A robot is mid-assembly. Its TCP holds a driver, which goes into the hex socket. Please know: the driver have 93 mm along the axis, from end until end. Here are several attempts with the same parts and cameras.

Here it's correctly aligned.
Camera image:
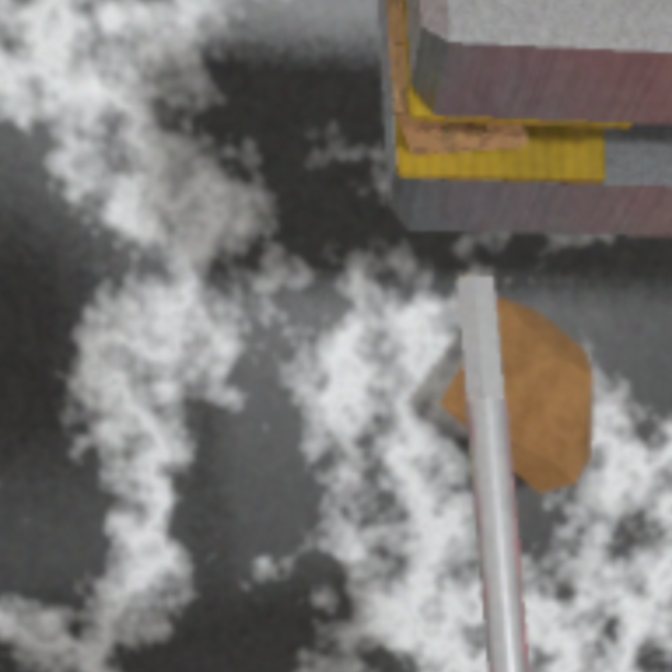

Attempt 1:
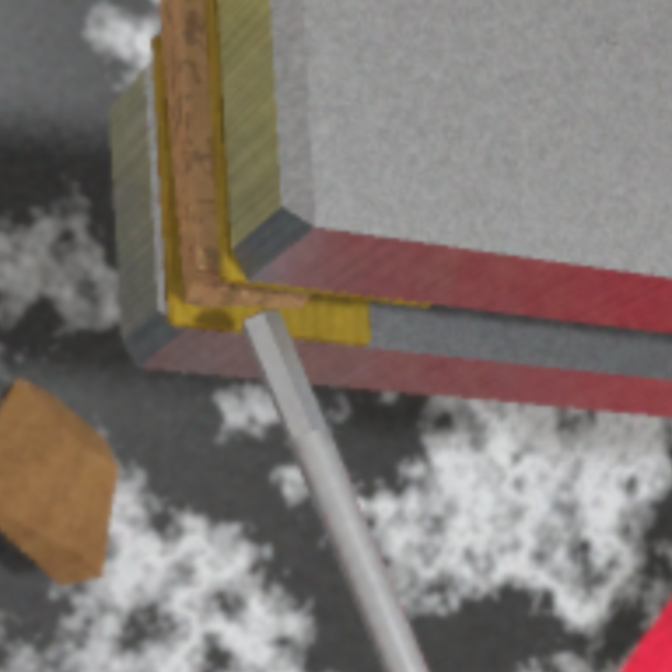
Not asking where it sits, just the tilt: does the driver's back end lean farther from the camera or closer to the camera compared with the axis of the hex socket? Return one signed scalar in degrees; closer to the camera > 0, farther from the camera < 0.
0

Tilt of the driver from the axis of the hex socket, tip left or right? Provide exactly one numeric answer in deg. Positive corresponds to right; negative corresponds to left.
-18
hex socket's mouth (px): (252, 288)

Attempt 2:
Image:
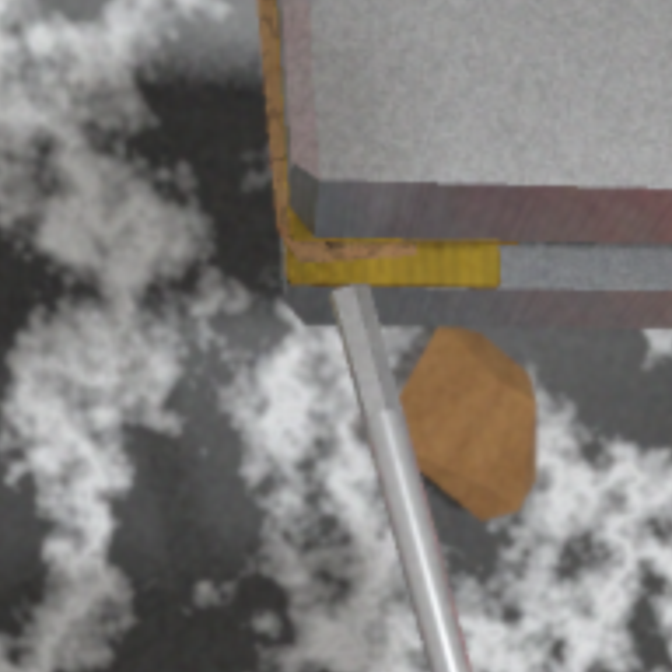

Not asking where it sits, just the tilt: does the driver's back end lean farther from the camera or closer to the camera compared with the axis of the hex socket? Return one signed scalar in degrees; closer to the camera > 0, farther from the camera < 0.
-3

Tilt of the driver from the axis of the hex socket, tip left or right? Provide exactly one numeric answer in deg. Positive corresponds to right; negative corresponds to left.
-10
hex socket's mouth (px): (349, 242)

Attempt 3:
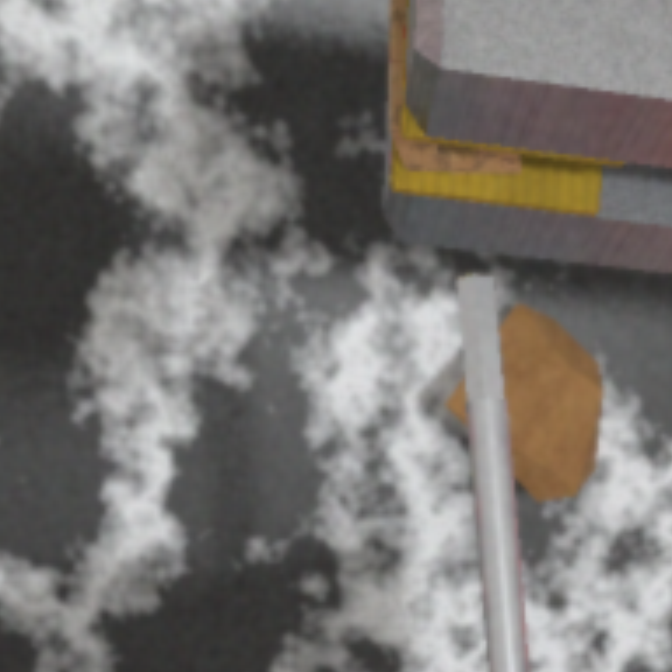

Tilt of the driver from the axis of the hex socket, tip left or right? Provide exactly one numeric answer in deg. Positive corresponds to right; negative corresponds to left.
-5
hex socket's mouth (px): (457, 151)

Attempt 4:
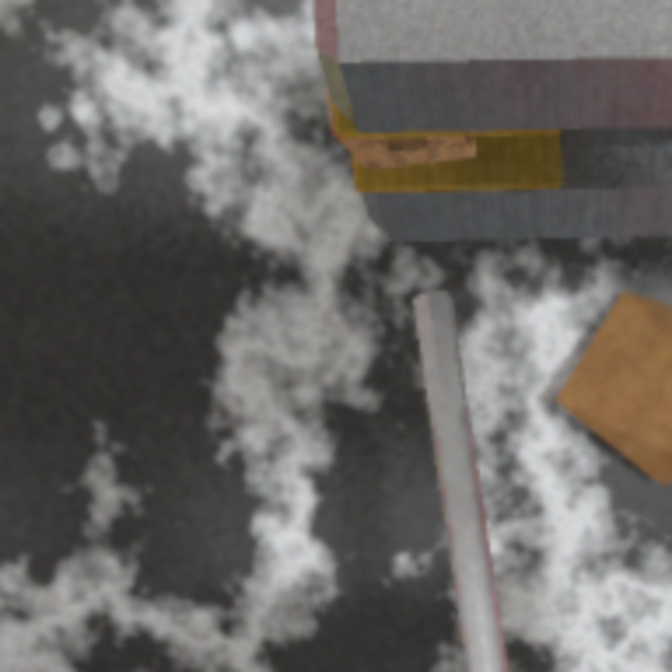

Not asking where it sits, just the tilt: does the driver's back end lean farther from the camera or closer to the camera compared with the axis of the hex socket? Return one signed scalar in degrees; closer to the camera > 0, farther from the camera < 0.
6

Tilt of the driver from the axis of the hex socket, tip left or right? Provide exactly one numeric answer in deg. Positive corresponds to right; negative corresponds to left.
-3
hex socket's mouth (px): (405, 142)

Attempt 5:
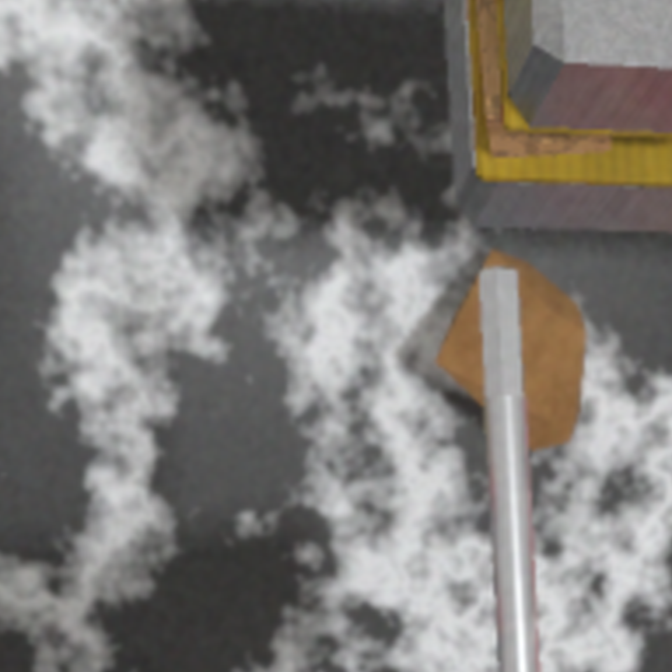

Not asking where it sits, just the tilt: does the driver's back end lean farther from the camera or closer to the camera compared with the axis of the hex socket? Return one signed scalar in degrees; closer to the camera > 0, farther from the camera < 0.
-1

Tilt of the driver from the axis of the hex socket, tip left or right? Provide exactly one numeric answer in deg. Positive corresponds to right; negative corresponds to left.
2
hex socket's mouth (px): (550, 135)

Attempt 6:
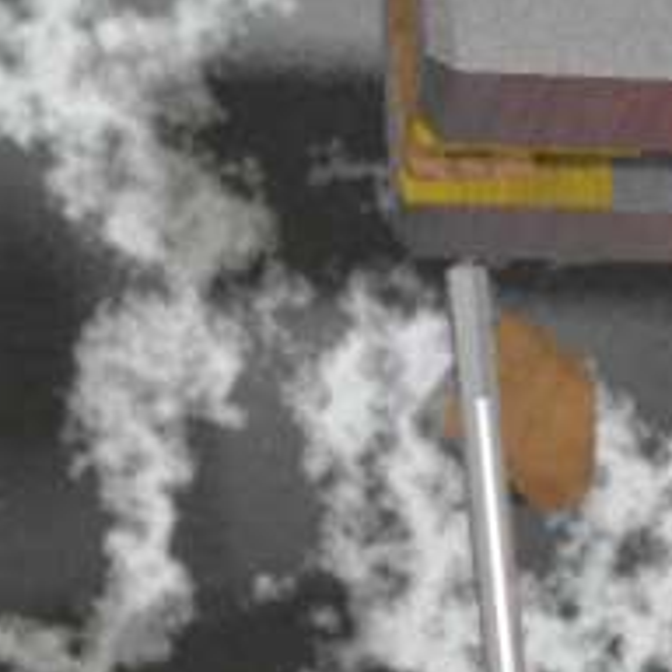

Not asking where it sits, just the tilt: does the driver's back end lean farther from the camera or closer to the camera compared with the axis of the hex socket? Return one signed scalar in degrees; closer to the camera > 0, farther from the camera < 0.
-8

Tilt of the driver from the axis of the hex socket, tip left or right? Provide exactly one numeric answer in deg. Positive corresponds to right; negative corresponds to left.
-1
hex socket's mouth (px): (469, 156)

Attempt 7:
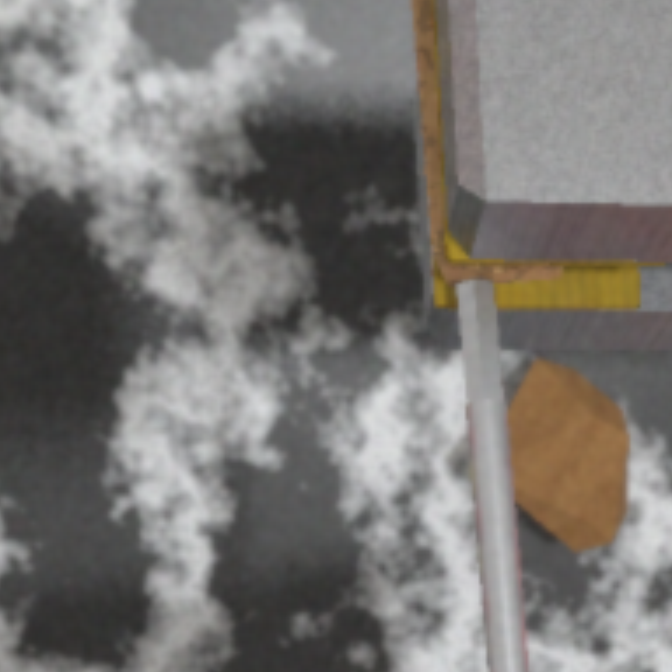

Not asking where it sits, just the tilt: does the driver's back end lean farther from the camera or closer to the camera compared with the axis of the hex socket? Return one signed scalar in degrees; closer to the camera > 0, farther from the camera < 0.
2

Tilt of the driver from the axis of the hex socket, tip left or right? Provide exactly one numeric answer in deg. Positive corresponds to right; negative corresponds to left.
0
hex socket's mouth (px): (499, 265)
